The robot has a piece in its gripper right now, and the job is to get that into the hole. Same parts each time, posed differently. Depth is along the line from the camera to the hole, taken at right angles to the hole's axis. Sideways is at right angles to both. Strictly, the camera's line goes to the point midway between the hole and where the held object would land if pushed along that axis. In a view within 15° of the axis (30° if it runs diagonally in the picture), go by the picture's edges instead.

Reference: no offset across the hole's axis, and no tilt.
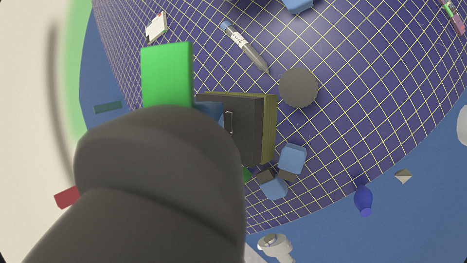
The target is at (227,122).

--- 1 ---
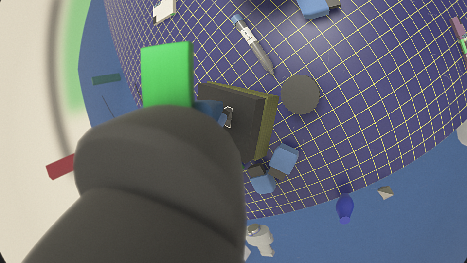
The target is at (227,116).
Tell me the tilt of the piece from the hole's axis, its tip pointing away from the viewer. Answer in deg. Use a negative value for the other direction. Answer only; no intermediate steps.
16

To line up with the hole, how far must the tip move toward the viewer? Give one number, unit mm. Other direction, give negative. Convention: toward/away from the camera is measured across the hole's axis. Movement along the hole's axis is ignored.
2.2

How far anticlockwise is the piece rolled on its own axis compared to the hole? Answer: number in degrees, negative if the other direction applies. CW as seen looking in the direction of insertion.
-21

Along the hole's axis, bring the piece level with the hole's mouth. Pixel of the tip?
(225,116)

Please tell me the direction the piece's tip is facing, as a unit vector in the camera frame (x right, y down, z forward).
[0.38, -0.40, 0.83]

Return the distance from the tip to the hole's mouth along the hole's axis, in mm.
4.4

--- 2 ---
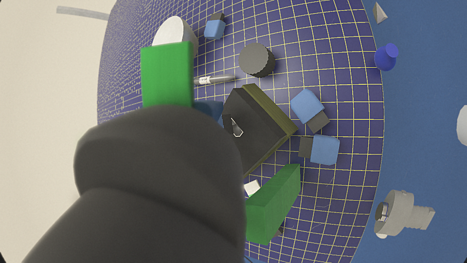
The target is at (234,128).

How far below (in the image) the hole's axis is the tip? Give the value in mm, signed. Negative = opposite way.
-5.1

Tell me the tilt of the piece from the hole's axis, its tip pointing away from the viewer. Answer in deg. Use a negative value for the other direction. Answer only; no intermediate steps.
-4

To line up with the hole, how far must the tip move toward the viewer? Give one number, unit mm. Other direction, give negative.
-1.9

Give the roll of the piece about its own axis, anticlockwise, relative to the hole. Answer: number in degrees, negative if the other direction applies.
-34

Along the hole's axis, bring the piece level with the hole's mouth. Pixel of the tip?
(234,123)

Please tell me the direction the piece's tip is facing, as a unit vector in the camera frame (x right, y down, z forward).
[0.74, -0.11, 0.66]

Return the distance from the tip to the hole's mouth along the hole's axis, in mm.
7.3

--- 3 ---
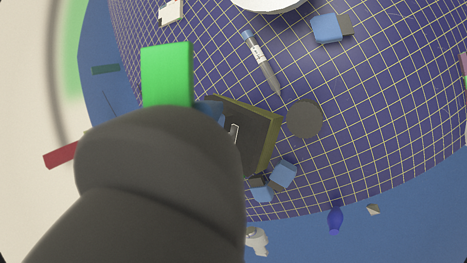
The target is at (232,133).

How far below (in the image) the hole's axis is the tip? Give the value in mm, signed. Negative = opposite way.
-13.3

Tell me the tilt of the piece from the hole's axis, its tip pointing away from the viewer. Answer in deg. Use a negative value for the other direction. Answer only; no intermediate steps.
-4

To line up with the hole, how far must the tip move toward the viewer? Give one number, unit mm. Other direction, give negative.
-9.1

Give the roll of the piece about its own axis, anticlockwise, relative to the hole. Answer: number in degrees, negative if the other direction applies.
-4

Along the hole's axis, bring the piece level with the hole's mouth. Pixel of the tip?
(234,119)

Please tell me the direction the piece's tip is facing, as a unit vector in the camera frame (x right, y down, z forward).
[0.70, -0.23, 0.67]

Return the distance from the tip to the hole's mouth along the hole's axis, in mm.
9.9

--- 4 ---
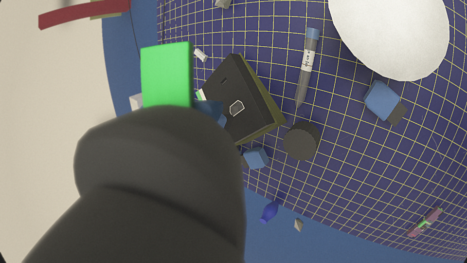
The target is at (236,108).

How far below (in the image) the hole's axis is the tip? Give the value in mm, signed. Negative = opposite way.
12.7

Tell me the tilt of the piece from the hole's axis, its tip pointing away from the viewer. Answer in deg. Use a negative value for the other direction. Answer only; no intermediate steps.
3

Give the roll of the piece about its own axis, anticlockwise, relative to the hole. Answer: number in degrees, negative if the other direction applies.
27

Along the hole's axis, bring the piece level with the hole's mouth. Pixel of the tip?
(237,119)

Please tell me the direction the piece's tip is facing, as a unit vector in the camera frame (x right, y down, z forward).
[0.66, -0.21, 0.72]

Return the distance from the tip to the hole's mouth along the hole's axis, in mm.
15.1

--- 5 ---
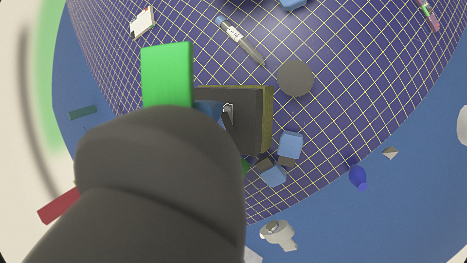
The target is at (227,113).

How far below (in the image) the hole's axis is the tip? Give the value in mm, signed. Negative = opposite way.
7.8

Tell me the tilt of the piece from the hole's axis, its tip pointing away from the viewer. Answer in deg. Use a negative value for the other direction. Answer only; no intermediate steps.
-8

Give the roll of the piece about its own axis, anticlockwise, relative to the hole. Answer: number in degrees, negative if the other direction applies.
29

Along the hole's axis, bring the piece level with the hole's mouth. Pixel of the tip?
(230,121)

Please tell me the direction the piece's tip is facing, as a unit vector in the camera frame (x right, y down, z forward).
[0.66, -0.21, 0.72]

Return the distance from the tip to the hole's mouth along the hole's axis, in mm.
4.3

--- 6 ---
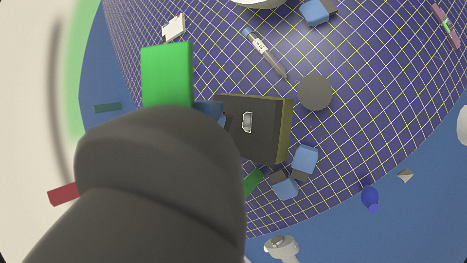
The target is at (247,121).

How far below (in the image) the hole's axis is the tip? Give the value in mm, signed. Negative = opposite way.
-3.5

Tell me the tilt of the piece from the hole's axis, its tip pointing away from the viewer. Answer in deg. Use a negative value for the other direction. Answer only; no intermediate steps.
-2

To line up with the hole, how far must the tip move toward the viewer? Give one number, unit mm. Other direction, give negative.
9.7

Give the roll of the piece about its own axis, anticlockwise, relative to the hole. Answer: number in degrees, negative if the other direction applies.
-22

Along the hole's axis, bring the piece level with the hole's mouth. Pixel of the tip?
(239,120)

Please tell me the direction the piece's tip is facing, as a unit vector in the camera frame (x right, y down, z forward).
[0.66, -0.21, 0.72]

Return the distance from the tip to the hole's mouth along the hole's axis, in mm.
19.5

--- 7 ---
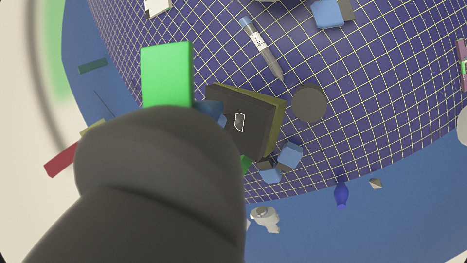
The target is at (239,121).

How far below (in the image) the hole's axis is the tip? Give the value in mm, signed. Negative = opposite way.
-5.8

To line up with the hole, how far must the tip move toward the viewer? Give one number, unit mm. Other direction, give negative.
-2.7

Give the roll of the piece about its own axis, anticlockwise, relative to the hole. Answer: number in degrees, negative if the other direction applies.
-14

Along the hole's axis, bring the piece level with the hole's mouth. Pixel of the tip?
(238,116)

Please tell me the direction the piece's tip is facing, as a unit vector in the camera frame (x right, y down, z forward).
[0.66, -0.21, 0.72]

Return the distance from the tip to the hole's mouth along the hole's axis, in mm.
18.1
